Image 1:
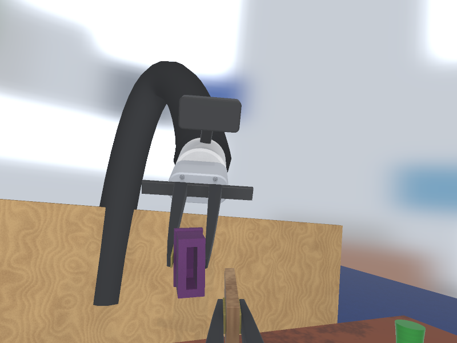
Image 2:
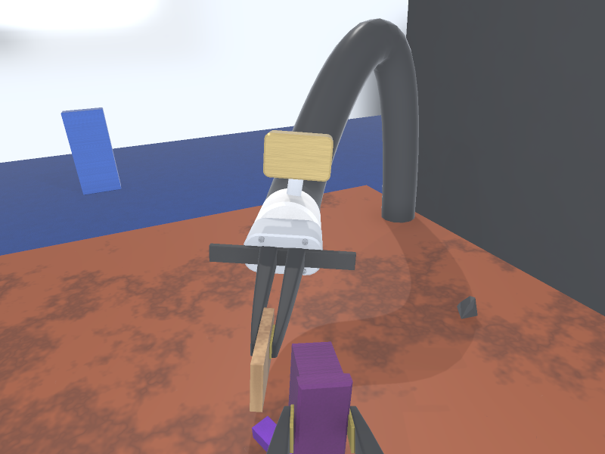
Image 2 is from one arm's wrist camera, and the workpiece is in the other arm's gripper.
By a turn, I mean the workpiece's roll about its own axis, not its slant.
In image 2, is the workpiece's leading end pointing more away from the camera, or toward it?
Toward
